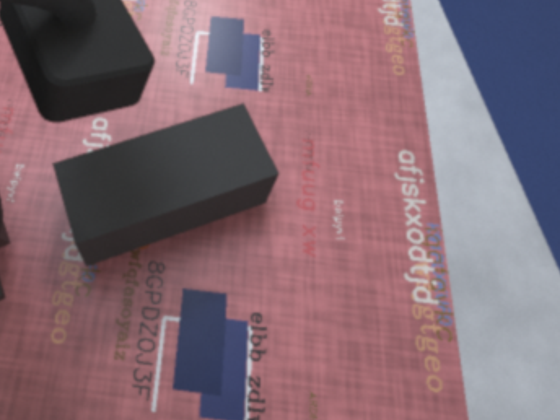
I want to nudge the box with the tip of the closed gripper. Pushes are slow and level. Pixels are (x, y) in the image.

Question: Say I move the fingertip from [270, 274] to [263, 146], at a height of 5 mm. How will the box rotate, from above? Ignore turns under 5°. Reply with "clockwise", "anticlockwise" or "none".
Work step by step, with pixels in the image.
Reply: In the image, it goes mostly up.
The center of mass is at [165, 184]. Projected to the push's height, it's at [165, 195].
The push's line passes right of the center of mass.
Pushing up, right of the center of mass, turns it counterclockwise.
Answer: anticlockwise
